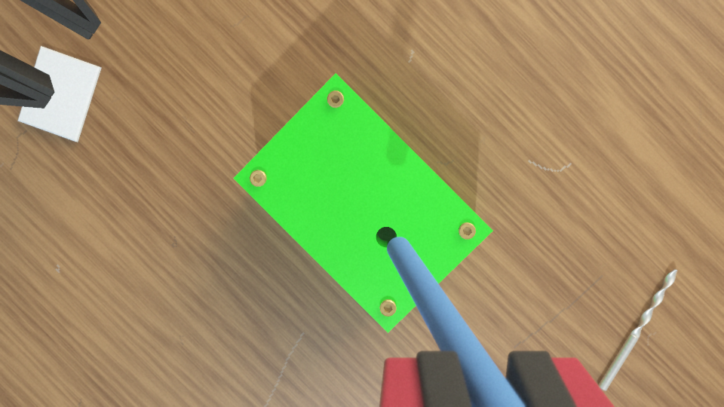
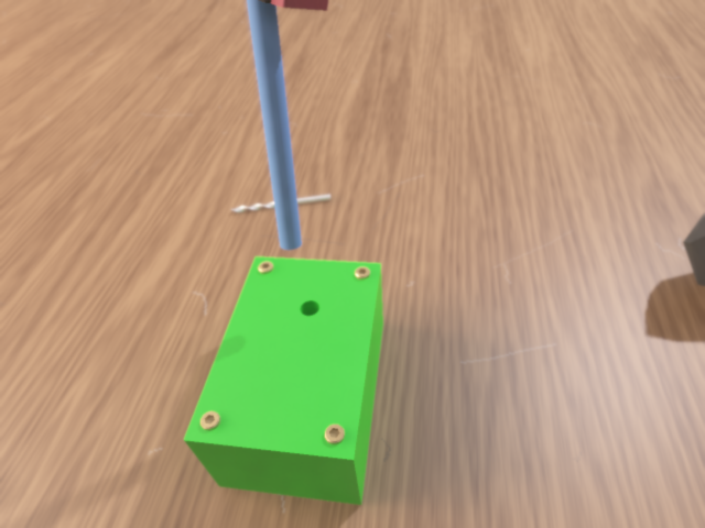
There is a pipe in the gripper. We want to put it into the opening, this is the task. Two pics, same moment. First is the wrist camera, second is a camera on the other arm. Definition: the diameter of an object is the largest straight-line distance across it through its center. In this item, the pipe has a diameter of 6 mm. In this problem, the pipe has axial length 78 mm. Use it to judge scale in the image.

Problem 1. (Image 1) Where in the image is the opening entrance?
(386, 237)

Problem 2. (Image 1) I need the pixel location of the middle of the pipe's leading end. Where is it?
(398, 248)

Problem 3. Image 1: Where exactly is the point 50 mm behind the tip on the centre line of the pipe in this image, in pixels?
(454, 338)

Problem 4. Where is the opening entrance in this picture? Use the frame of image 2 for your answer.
(309, 308)

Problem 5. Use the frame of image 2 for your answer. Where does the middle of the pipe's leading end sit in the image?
(290, 244)

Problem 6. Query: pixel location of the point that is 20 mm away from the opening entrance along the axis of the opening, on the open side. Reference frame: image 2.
(300, 263)

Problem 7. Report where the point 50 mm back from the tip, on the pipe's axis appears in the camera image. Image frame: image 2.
(267, 49)

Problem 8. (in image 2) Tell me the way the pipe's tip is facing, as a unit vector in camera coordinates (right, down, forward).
[0.04, 0.84, 0.54]

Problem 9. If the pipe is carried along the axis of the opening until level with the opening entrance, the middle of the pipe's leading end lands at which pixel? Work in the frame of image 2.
(304, 302)

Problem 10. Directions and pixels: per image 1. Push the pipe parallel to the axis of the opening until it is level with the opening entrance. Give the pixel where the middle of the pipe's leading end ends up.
(396, 236)

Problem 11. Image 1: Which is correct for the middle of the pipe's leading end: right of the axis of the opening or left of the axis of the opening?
right

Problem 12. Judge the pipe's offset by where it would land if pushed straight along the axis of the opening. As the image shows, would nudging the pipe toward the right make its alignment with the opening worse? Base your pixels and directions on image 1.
Yes

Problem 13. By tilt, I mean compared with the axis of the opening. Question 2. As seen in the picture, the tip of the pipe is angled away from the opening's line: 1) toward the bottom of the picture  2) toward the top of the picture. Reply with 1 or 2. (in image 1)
2

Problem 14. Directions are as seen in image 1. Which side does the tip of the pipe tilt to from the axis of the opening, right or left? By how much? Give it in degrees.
left, 10°

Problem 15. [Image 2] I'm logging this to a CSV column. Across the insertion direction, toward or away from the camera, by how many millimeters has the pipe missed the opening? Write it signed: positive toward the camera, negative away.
-2.8

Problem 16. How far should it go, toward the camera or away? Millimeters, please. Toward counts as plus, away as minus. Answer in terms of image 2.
+2.8 mm
